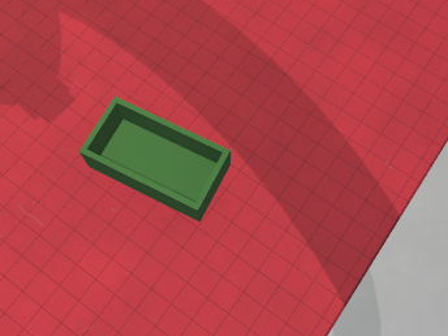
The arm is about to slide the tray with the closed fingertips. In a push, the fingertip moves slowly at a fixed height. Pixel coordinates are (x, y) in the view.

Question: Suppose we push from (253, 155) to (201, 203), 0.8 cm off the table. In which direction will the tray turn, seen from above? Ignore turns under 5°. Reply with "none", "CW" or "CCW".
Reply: CW
